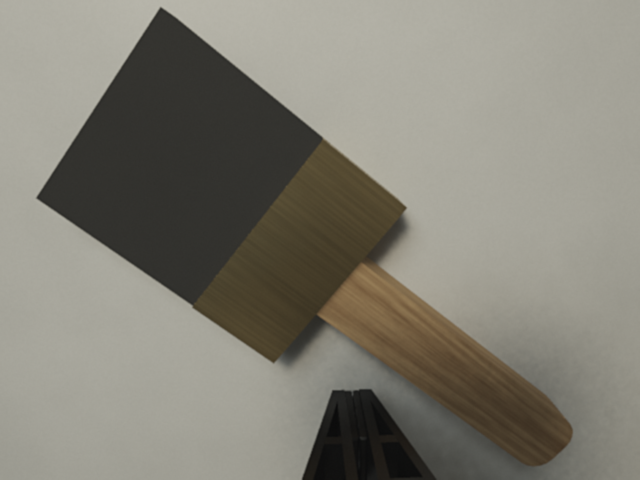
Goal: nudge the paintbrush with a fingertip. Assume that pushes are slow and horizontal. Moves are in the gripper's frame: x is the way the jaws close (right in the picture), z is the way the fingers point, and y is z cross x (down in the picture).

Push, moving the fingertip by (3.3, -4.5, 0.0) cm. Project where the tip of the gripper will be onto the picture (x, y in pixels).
(477, 257)

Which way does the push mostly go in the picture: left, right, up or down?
up

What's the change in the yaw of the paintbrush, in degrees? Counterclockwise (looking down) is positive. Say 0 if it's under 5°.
33

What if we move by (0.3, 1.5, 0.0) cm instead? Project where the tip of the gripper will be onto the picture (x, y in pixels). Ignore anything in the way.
(363, 455)
